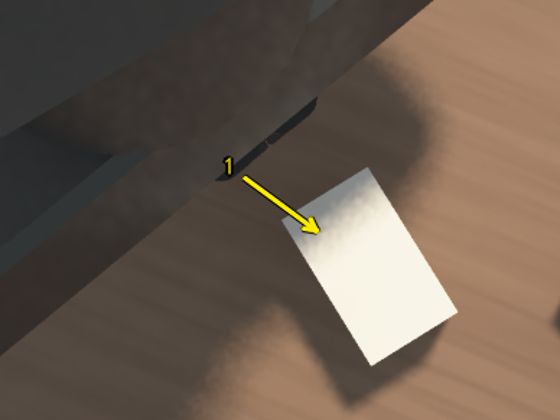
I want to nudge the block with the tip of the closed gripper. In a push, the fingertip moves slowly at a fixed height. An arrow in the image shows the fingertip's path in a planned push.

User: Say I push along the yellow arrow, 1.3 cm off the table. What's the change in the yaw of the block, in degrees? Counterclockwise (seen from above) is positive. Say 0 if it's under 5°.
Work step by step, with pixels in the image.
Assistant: The push goes from [245, 178] to [316, 230].
In the image, it goes mostly right.
The center of mass is at [371, 269].
The push's line passes through the center of mass.
Pushing right, through the center of mass, slides it with almost no turn.
Answer: 0
